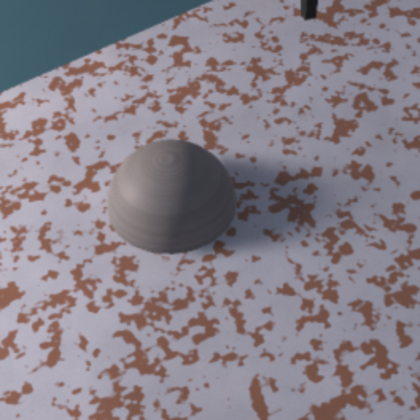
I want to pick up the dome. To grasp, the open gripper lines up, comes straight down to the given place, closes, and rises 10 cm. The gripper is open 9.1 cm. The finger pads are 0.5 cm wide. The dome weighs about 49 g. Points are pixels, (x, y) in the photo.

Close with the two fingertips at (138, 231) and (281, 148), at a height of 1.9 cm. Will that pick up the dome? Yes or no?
No
